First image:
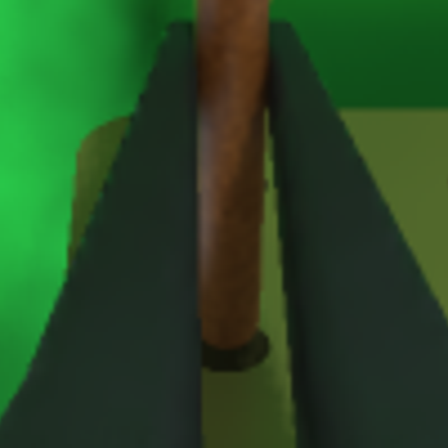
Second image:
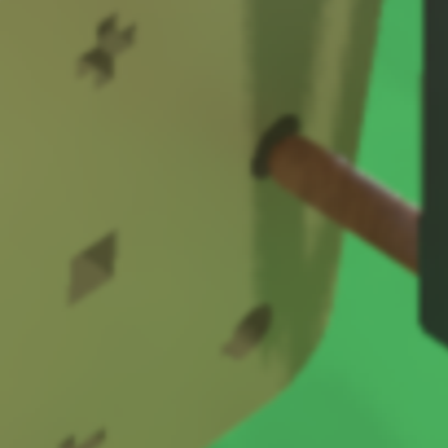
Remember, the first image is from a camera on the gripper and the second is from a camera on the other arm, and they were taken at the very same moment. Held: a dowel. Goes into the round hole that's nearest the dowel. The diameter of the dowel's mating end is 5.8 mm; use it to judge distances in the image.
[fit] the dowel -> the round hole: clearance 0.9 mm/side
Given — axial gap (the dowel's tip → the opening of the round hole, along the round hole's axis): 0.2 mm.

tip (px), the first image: (226, 341)
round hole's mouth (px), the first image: (227, 345)
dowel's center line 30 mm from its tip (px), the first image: (232, 42)
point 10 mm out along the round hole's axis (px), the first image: (229, 253)
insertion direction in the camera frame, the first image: [0.00, 0.87, 0.50]
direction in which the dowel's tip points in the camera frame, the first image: [0.00, 0.87, 0.49]
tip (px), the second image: (276, 150)
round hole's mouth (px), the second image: (275, 147)
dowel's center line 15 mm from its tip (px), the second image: (385, 221)
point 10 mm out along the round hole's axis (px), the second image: (347, 194)
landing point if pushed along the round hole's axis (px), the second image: (275, 149)
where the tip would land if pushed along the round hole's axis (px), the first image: (226, 343)

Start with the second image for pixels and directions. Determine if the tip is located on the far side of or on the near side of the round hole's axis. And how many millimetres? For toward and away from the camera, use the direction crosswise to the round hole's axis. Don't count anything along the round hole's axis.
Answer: 0 mm
